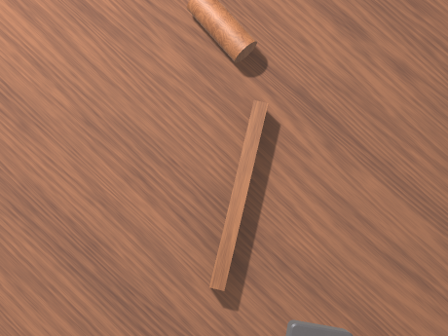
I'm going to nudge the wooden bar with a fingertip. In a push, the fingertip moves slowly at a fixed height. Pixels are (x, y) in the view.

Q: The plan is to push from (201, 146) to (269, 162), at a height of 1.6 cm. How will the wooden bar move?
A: It slides, and turns clockwise by about 30° (seen from above).
